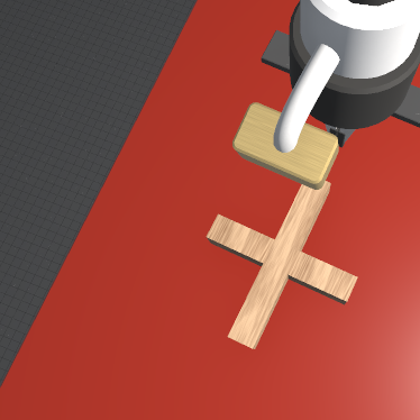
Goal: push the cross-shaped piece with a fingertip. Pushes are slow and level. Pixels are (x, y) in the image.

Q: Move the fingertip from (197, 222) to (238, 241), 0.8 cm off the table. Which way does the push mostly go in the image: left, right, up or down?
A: right

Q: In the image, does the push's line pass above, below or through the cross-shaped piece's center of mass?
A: Through it

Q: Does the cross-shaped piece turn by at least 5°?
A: No.
